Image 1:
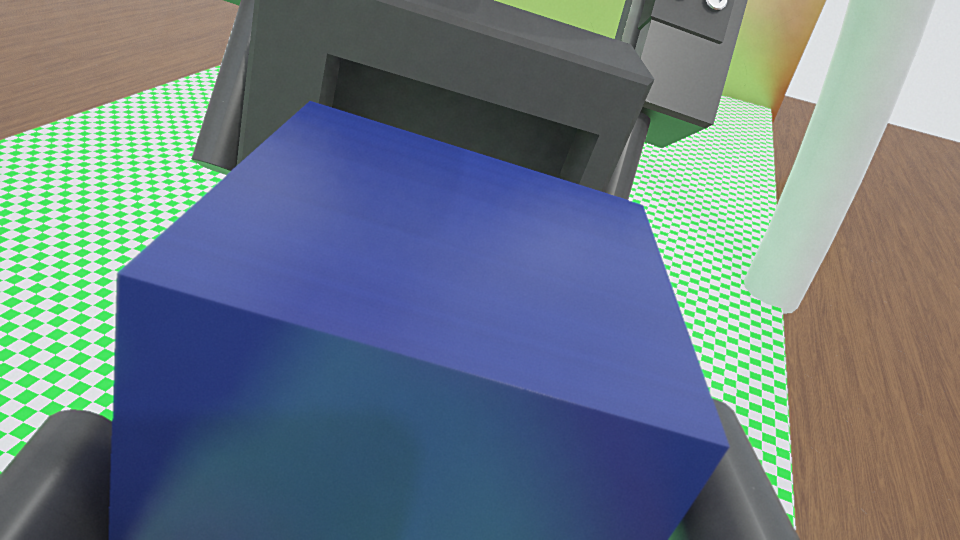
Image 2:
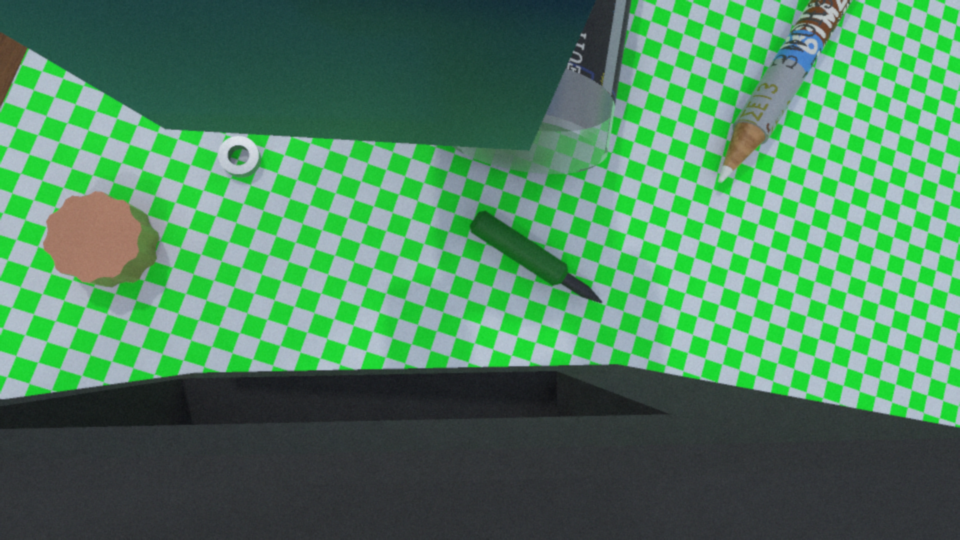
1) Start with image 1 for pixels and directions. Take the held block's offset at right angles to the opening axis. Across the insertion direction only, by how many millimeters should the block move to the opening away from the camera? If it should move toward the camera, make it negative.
+2.5 mm
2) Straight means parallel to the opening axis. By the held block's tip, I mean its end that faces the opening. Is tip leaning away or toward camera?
away
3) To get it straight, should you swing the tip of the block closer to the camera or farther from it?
closer
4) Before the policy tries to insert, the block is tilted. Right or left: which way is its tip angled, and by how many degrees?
Right, 4 degrees
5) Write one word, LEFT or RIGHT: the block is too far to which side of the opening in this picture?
RIGHT
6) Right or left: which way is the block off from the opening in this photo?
It's off to the right.
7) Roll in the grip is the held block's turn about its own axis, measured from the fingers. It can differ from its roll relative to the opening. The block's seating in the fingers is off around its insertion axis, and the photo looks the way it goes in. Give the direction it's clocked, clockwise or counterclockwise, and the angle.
clockwise, 18°
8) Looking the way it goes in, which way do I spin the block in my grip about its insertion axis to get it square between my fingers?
Counterclockwise
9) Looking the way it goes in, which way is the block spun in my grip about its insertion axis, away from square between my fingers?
Clockwise
